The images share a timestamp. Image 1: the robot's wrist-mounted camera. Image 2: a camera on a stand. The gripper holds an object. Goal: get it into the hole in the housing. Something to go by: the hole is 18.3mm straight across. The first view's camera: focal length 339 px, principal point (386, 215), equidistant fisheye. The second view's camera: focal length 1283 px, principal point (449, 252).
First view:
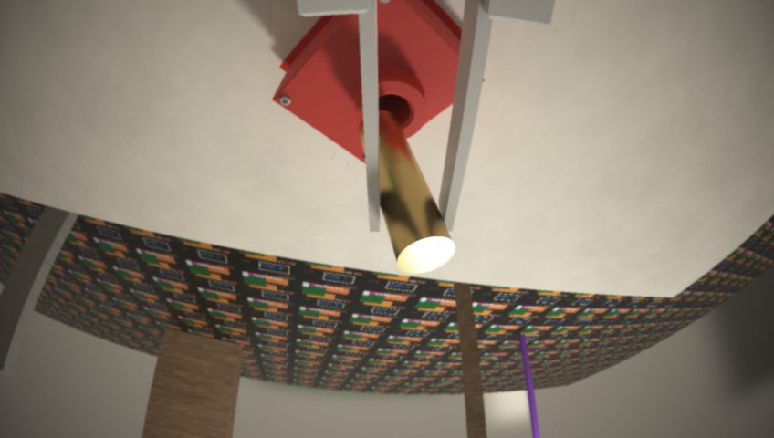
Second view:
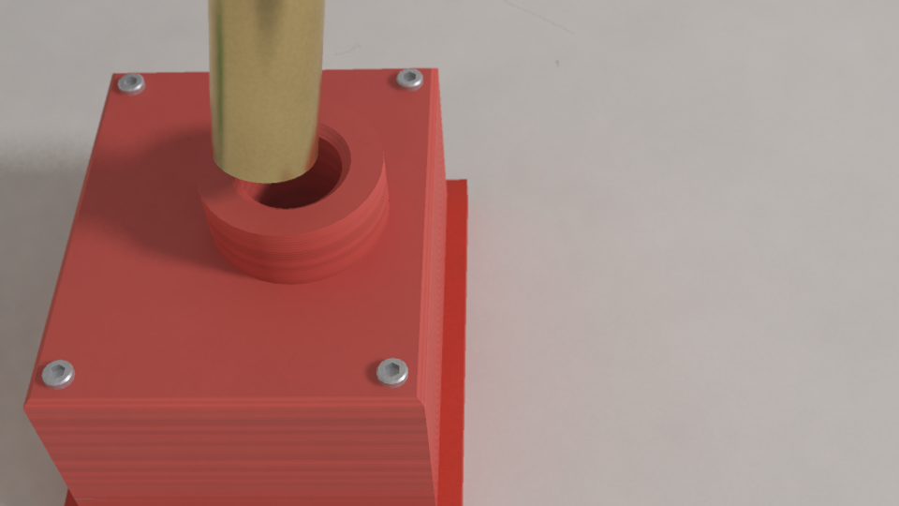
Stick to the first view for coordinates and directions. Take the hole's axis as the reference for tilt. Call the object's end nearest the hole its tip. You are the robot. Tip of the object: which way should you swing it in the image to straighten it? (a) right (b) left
a
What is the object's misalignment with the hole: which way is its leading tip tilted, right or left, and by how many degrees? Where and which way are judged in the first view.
Left, 13.0 degrees
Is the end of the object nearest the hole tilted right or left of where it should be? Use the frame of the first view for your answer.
left
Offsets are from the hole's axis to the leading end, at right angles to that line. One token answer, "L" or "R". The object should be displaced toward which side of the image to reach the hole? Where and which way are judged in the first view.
R
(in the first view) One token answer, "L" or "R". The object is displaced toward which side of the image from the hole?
L
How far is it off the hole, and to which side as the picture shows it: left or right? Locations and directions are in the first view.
5 mm to the left
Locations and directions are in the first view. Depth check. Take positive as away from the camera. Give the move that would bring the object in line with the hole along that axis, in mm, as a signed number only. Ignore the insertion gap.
-2
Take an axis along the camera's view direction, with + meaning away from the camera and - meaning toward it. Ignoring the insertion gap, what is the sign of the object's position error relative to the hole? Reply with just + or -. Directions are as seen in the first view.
+
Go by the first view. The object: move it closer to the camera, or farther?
Closer
